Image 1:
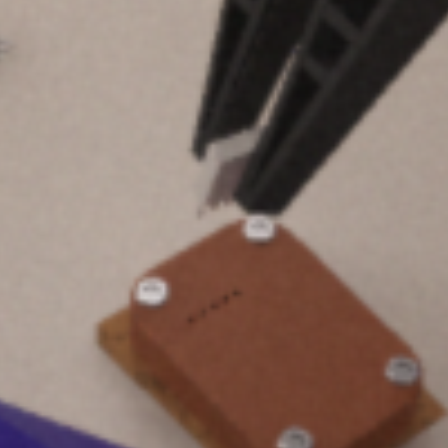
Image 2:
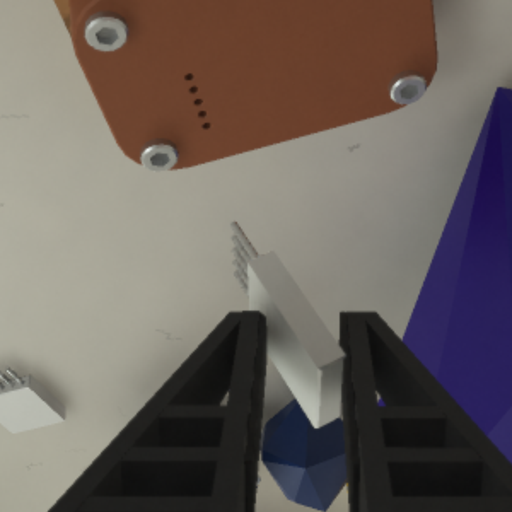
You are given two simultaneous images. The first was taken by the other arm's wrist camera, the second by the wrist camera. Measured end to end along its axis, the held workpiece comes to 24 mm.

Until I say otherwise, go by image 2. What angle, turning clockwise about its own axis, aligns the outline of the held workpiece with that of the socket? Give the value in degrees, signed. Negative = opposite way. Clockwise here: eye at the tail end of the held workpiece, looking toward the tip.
-11
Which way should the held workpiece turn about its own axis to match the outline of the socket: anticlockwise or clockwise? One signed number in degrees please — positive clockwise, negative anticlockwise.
-11
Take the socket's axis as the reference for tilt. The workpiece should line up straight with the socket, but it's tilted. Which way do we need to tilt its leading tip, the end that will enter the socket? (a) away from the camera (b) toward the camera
a
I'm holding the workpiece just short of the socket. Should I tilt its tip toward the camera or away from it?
Away from the camera.
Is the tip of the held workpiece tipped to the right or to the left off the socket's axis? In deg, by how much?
18° left
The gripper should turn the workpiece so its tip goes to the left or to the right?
So the tip goes to the right.
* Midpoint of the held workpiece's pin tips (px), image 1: (227, 203)
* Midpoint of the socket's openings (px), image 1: (214, 306)
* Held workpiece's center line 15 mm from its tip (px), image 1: (243, 165)
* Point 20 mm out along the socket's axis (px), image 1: (220, 235)
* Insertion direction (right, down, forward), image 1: [-0.12, 0.55, 0.82]
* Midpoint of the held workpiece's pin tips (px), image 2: (234, 249)
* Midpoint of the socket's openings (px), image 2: (198, 102)
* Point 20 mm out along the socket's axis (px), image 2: (217, 200)
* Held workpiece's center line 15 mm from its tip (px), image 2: (291, 335)
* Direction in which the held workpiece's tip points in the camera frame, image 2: [-0.50, -0.66, 0.56]
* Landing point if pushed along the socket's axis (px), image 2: (205, 100)
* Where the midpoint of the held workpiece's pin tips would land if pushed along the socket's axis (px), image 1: (218, 310)
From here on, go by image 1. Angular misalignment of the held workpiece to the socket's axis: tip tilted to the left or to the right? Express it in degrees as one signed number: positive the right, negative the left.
-8
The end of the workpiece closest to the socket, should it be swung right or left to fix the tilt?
It should be swung right.
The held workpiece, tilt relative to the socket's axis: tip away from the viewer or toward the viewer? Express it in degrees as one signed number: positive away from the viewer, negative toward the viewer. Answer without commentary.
+17
